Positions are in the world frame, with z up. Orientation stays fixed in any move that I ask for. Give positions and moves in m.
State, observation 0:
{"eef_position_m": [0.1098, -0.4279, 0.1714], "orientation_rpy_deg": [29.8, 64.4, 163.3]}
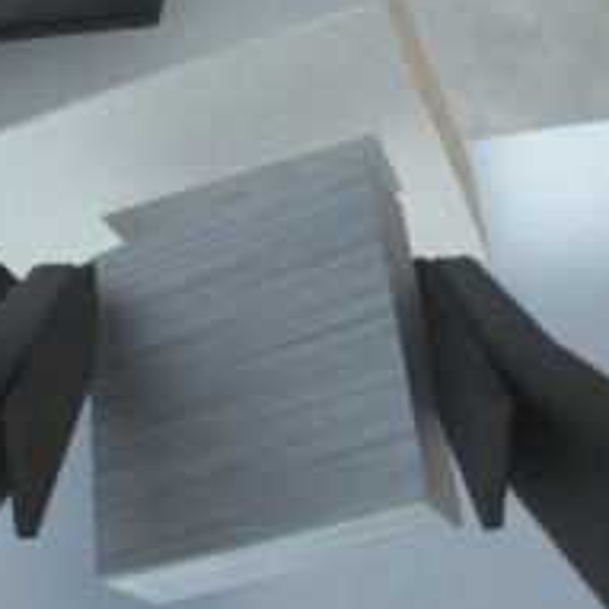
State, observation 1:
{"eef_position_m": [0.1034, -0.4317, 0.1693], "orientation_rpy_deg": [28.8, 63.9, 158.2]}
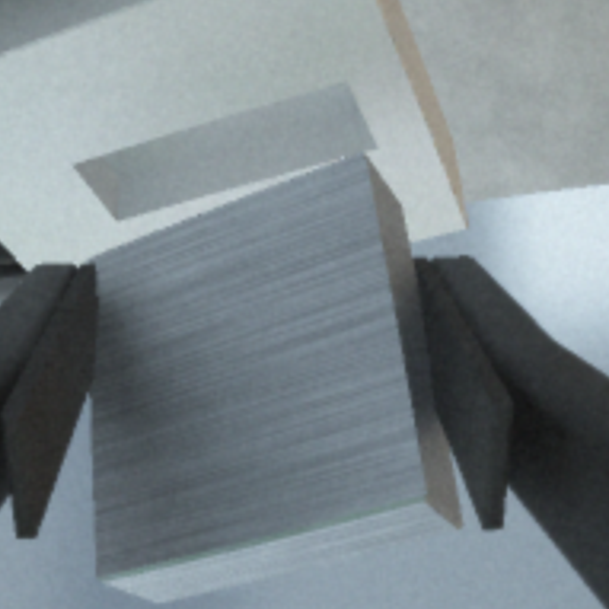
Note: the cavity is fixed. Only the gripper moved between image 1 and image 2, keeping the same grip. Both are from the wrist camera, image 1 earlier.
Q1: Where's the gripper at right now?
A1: [0.1034, -0.4317, 0.1693]
